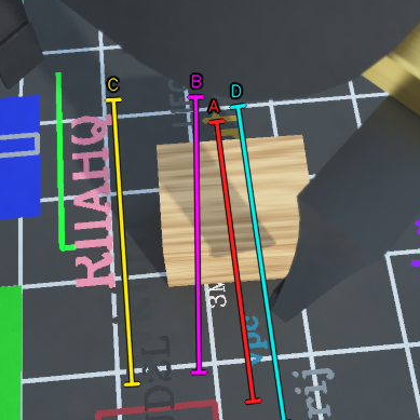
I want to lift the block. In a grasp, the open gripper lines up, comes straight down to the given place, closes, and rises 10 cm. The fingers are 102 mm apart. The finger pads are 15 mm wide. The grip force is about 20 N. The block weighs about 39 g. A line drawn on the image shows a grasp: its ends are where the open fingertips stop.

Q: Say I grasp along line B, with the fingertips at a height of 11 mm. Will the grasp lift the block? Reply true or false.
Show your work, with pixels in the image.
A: Open fingertips: (195, 97) and (199, 372)
Way in: clear.
The fingers overlap it by 29 mm from their tips.
Width at the pads: 35 mm
Once gripped, the pads press on it head-on.
Weight: about 39 g
Center of mass: (231, 215), 11 mm horizontally from the middle of where it's gripped
The pads can hold that.
Answer: true
